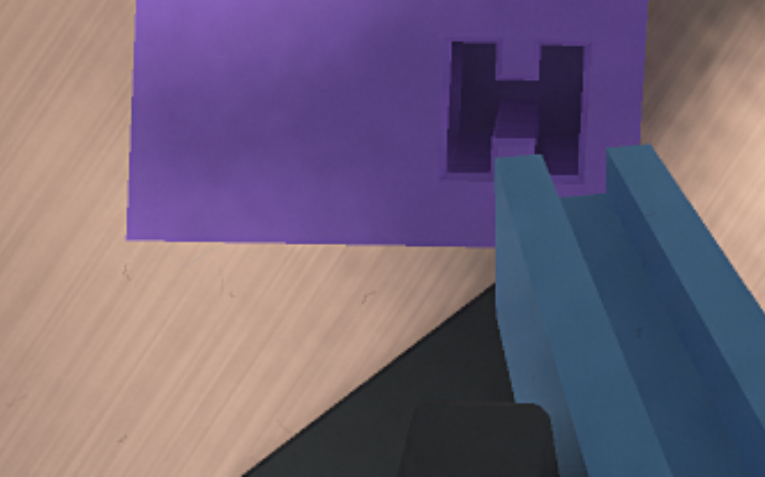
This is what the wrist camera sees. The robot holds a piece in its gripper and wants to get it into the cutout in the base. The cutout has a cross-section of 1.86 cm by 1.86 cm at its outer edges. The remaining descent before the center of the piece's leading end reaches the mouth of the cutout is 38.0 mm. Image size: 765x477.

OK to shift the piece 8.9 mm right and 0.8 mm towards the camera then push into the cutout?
No. That move goes the wrong way. Tilt the piece's tail end 10° left, pivoting on its leading end. Turn it 4° clockwise, as seen from its tail end. Move the piece 8.9 mm left and 0.8 mm towards the camera. Then slide it straight in.
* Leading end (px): (573, 226)
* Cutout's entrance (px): (514, 110)
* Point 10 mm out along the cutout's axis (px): (510, 133)
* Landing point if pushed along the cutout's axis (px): (577, 122)
